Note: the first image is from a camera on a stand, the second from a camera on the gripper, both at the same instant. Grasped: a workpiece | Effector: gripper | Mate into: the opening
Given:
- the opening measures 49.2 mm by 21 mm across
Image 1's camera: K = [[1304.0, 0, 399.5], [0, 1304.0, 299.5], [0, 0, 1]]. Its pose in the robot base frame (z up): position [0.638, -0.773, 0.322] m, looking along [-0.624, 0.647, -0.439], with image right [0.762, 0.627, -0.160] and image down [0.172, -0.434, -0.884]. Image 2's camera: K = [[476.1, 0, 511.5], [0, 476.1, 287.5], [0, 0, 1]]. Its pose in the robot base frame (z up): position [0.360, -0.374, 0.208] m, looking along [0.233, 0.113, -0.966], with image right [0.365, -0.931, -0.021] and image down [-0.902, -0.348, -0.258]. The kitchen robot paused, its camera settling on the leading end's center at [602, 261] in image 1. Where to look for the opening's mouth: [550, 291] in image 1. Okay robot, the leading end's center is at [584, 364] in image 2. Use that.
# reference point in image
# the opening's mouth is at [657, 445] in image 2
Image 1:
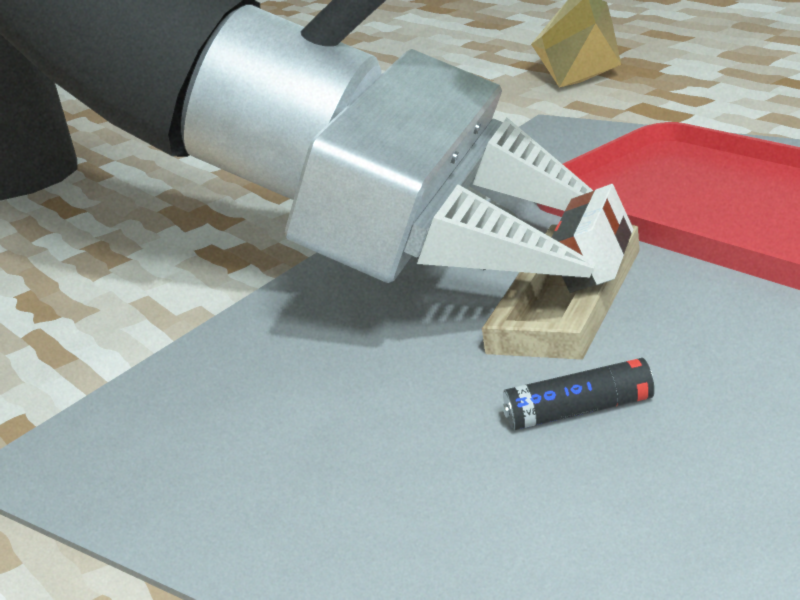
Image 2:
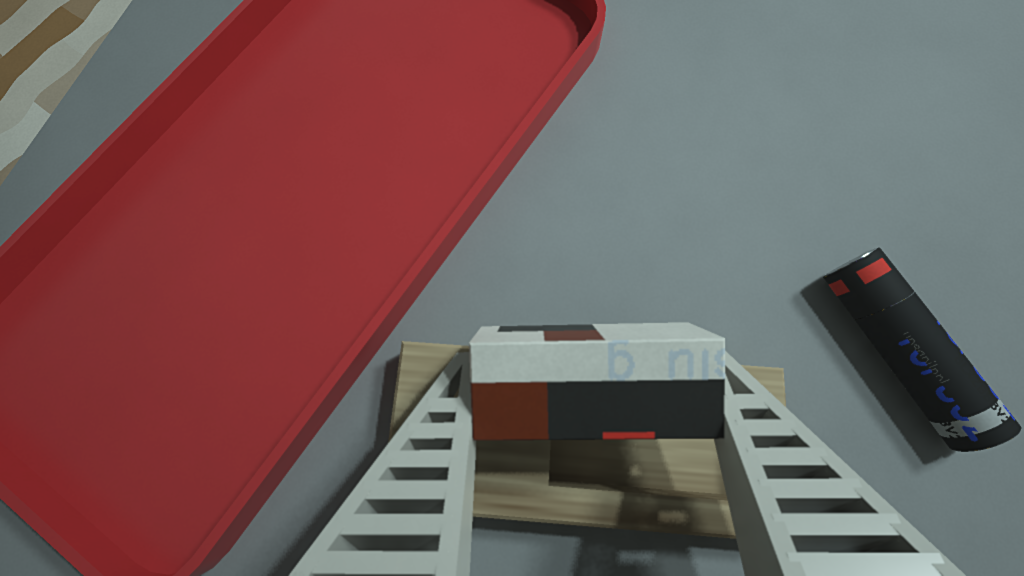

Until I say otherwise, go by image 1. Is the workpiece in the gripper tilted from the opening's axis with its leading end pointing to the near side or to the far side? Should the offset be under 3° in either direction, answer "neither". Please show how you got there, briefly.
If it were straight, the workpiece would be seen about 64° from end-on
It's seen about 71° from end-on
Its back end leans 71 - 64 = 7° to the far side, so its leading end points to the near side
Final answer: Near side

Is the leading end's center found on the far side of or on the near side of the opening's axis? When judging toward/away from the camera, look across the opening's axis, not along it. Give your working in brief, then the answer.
Image 1: leading end at [602, 261], opening at [550, 291]
Image 2: leading end at [584, 364], opening at [657, 445]
Let g be the gap along the axis, d the offset away from image 1's camera, and s the offset to the right in image 1
s ≈ 21.6 mm
In image 1 it looks 9.3 mm out along the axis: 0.89 g + 0.45 d - 0.01 s = 9.3
In image 2 it looks -18.3 mm out along the axis: 0.27 g - 0.86 d - 0.43 s = -18.3
Solving: g = 4.7 mm, d = 11.9 mm
Final answer: Far side

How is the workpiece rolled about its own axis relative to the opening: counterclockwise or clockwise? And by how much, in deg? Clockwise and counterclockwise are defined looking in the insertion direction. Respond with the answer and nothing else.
5° counterclockwise

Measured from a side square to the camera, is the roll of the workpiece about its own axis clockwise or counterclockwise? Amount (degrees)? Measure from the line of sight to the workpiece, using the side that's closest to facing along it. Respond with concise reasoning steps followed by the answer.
Across its leading end, its midline runs from [581, 268] to [624, 253]
Square to the camera, that would run from [581, 271] to [624, 251]
So it's rolled about 19° clockwise
Final answer: 19° clockwise

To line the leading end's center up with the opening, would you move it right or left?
Left

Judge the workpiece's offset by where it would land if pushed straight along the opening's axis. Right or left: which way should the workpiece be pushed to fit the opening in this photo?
It should be pushed to the left.

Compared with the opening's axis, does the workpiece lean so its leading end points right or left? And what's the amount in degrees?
18° right

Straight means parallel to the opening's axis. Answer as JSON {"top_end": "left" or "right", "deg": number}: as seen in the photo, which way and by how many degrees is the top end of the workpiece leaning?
{"top_end": "left", "deg": 18}
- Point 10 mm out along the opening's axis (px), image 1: [547, 268]
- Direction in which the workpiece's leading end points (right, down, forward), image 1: [0.44, 0.85, 0.28]
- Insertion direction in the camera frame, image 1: [0.16, 0.88, 0.44]
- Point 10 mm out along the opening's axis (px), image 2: [670, 448]
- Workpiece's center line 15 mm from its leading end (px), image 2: [591, 381]
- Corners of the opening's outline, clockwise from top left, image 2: [553, 391], [763, 406], [769, 503], [548, 485]
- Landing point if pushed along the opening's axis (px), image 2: [581, 366]
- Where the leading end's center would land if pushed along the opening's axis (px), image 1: [604, 271]

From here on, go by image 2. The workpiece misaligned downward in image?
No

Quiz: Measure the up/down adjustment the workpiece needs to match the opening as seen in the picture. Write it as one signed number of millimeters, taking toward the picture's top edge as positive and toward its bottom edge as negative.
-18.1 mm
